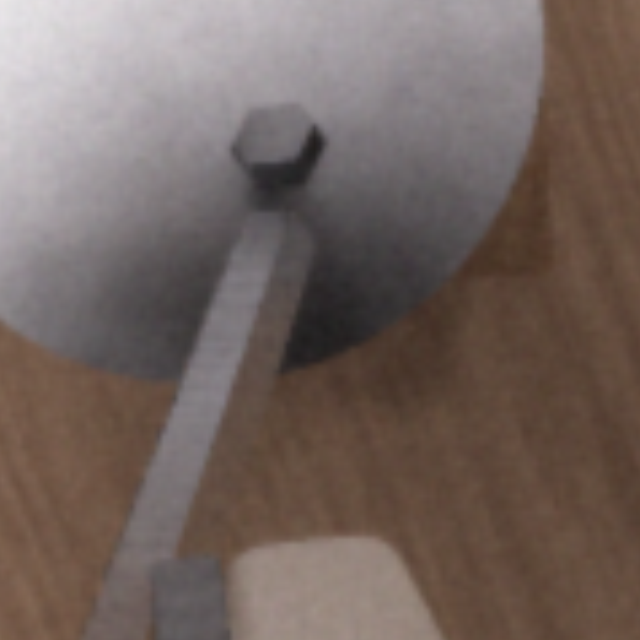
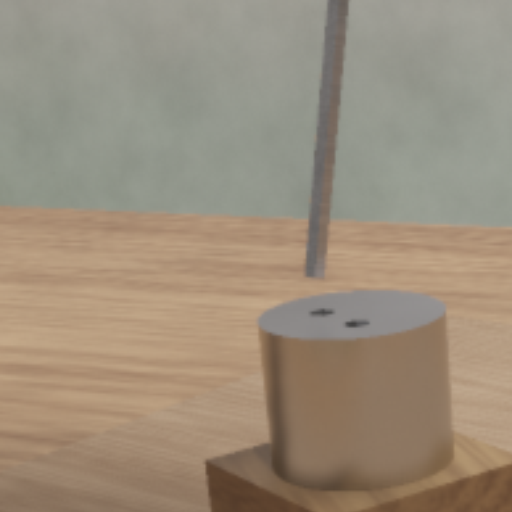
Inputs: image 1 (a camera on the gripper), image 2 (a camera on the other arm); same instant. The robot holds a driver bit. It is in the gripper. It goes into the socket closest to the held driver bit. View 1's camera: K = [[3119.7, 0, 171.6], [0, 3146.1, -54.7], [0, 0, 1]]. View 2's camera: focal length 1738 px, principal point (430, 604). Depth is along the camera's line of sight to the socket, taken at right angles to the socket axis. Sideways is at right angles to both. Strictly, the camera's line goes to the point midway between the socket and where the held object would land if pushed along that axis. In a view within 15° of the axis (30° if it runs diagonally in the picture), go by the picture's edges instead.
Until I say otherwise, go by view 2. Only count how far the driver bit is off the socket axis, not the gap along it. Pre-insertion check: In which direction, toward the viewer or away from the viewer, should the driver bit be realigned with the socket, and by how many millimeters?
Toward the viewer, 3.7 mm

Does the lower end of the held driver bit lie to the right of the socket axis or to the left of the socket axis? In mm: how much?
0.9 mm left

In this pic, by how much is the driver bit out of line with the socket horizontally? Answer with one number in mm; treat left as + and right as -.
+0.9 mm

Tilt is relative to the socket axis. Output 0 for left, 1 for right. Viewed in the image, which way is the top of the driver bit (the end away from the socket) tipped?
1

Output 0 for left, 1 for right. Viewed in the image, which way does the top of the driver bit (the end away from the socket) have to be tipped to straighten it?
0

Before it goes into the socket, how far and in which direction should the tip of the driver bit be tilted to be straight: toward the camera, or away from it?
6° away from the camera

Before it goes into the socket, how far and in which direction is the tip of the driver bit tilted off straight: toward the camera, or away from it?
6° toward the camera
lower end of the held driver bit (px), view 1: (274, 244)
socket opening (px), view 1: (278, 146)
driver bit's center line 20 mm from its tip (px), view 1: (228, 374)
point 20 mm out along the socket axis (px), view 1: (321, 252)
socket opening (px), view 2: (321, 312)
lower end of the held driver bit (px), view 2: (314, 277)
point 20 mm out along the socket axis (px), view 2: (312, 209)
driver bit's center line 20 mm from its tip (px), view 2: (323, 172)
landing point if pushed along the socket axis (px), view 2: (316, 308)
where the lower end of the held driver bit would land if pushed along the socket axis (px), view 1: (262, 212)
